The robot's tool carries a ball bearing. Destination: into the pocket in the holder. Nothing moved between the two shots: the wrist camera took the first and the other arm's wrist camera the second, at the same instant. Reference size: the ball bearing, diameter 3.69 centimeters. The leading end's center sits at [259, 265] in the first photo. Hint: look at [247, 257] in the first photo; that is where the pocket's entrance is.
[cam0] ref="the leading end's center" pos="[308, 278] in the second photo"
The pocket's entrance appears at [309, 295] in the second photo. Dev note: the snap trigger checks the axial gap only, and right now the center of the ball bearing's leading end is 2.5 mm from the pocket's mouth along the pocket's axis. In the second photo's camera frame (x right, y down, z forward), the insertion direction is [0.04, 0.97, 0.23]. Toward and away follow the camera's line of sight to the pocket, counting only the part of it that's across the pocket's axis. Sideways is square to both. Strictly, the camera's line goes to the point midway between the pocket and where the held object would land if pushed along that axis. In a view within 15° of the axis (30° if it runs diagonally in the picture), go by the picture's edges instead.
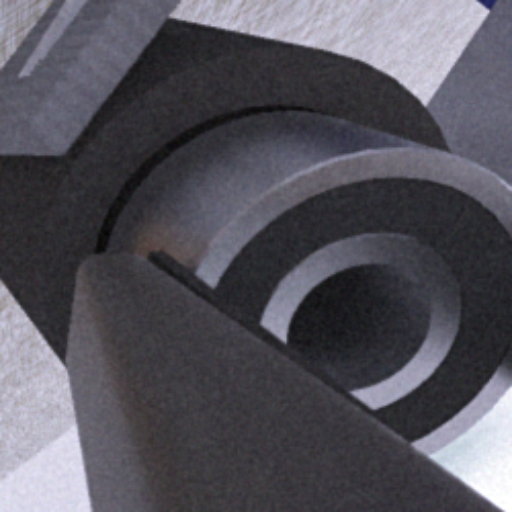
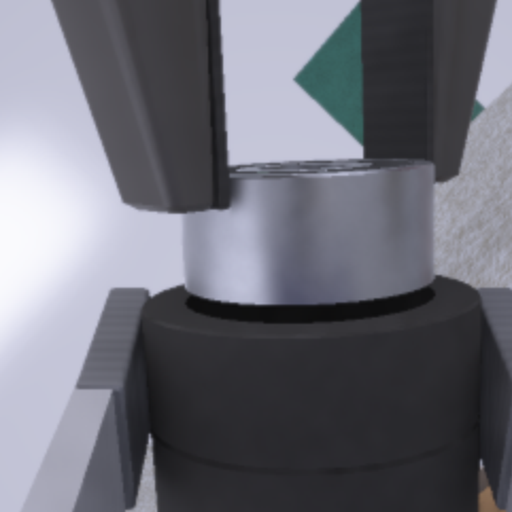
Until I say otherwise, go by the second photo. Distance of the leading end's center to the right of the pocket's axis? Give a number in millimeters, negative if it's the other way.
0.0
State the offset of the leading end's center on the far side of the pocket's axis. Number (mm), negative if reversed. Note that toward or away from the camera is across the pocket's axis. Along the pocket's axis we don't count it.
0.0
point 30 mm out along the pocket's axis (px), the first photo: [447, 386]
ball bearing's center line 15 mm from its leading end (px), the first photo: [347, 321]
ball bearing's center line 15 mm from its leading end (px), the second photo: [305, 177]
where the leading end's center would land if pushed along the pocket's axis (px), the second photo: [309, 295]
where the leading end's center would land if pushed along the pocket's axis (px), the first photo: [247, 257]
